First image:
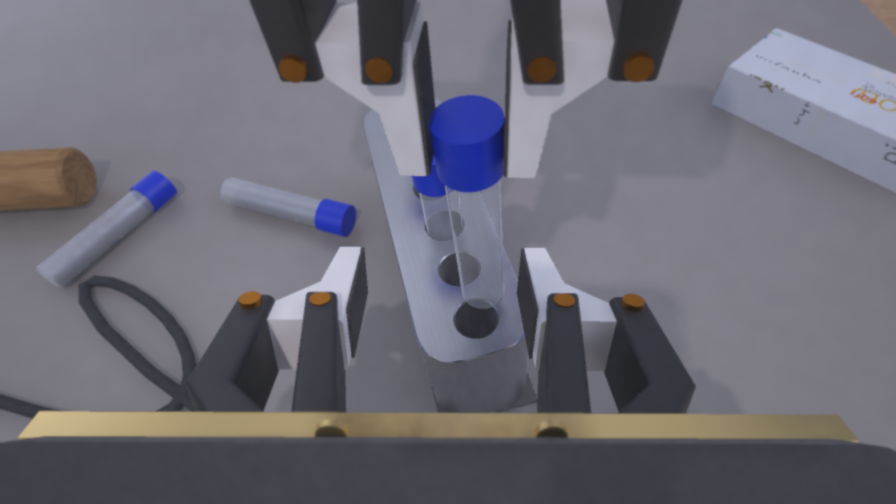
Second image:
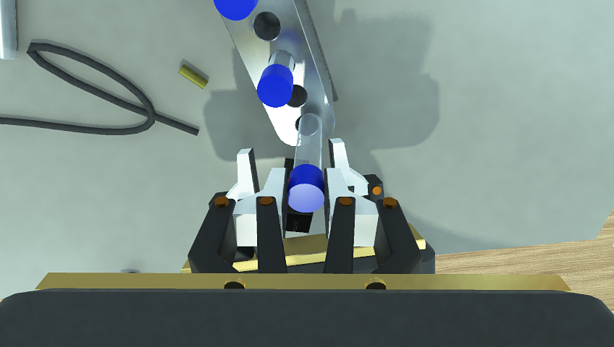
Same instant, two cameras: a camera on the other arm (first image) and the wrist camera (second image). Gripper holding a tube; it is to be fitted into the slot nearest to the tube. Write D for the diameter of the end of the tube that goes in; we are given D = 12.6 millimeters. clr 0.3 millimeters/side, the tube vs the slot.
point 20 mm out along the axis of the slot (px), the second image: (305, 143)
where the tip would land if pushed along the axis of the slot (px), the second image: (310, 117)
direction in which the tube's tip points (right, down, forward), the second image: [0.03, -0.58, 0.81]
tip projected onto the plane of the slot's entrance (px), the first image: (484, 302)
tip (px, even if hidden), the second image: (310, 122)
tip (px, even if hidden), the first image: (483, 292)
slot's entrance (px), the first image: (476, 318)
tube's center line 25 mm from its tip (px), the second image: (308, 146)

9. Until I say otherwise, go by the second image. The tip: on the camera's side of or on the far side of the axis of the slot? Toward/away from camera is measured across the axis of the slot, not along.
camera's side
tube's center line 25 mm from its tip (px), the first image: (478, 240)

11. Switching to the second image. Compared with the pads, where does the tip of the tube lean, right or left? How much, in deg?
2° right
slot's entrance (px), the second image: (306, 125)
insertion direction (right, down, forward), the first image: [0.10, 0.59, 0.80]

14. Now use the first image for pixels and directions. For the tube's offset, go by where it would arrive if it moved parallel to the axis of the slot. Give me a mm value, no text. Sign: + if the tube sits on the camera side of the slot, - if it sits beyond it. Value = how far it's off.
-5
